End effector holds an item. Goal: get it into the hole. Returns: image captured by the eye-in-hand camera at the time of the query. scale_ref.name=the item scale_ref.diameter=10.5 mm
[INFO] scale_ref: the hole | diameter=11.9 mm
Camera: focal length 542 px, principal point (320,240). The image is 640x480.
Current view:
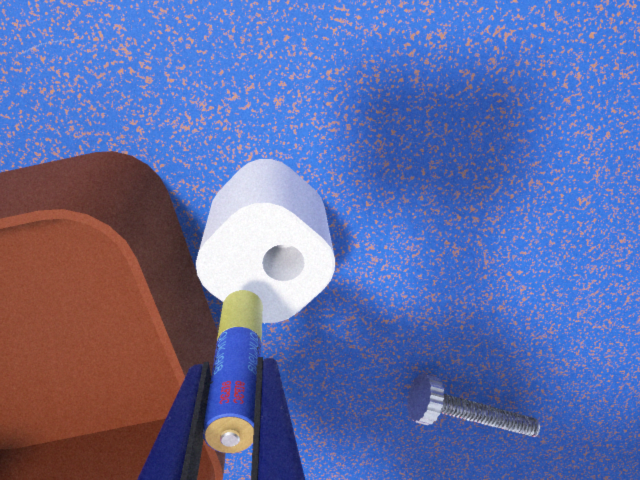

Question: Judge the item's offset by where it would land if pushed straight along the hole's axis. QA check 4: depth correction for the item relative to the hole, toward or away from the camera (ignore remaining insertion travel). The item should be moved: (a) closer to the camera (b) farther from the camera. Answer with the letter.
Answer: a

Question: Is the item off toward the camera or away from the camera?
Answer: away from the camera

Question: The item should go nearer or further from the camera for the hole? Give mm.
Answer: Nearer, 6.6 mm.

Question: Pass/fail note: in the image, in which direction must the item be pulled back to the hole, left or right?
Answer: Right

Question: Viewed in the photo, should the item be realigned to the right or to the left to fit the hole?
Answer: Right
